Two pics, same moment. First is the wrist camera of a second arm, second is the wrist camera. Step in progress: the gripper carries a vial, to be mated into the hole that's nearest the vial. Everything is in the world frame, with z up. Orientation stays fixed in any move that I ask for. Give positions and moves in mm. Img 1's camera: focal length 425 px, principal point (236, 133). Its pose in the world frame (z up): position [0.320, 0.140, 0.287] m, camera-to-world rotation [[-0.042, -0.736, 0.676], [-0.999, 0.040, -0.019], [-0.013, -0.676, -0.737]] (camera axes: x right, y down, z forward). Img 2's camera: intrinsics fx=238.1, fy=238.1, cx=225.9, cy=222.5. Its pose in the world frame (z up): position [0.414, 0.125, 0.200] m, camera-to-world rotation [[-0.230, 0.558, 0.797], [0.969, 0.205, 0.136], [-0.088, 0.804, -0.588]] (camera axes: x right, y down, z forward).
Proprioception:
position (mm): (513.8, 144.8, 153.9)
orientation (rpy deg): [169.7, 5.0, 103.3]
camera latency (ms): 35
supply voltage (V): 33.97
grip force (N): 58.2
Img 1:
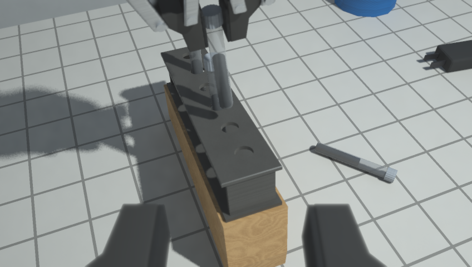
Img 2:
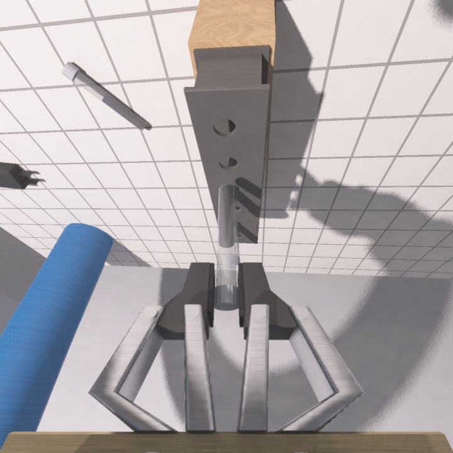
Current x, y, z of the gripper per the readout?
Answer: (513.8, 144.8, 153.9)

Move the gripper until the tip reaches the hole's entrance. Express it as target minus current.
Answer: (-7.7, -1.7, -12.7)

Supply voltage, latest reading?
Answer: 33.97 V
